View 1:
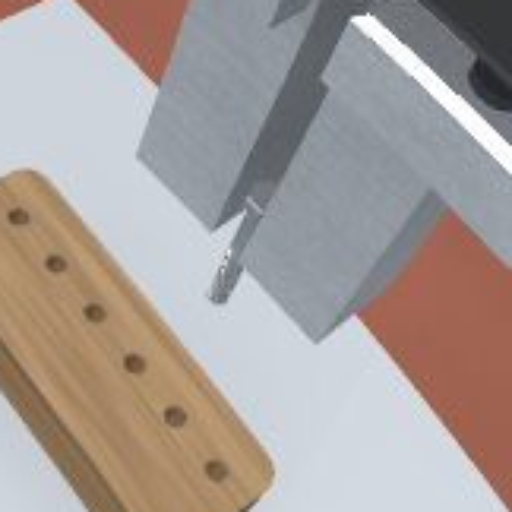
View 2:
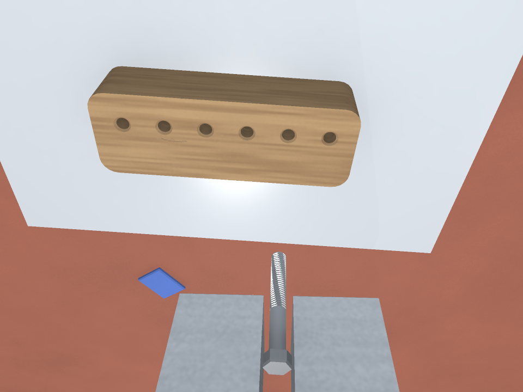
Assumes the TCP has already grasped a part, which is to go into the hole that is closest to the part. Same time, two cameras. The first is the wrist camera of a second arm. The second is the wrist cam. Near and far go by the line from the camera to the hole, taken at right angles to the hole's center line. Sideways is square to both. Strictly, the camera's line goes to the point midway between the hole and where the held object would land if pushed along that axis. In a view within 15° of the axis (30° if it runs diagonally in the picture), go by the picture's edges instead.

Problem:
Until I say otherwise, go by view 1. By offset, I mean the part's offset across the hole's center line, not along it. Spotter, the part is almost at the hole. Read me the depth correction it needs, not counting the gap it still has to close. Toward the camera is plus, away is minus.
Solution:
-2.1 mm

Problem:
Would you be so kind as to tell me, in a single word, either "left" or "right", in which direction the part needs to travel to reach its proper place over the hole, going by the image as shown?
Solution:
right

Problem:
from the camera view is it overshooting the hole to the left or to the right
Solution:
to the left

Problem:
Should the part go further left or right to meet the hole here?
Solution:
right
